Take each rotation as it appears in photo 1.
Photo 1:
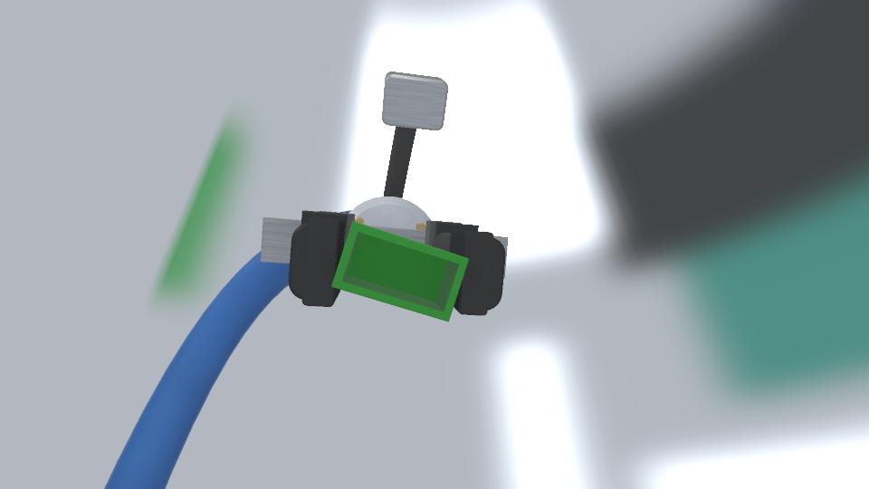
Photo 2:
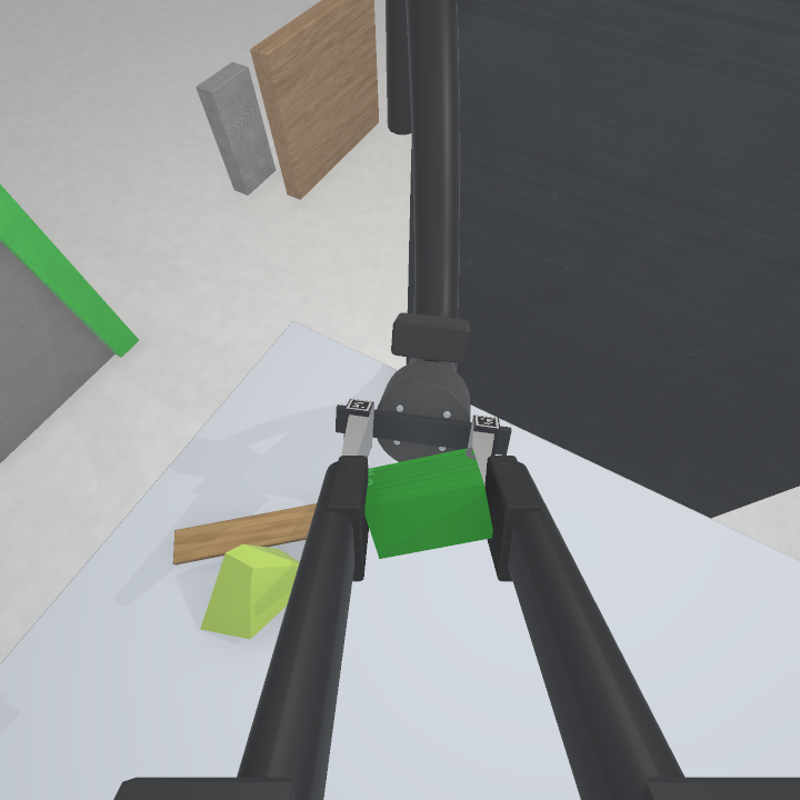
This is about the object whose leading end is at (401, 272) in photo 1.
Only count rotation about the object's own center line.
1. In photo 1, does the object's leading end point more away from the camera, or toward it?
Toward
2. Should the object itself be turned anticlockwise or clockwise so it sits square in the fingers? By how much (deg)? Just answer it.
Anticlockwise, 13 deg
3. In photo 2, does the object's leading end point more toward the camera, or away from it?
Away
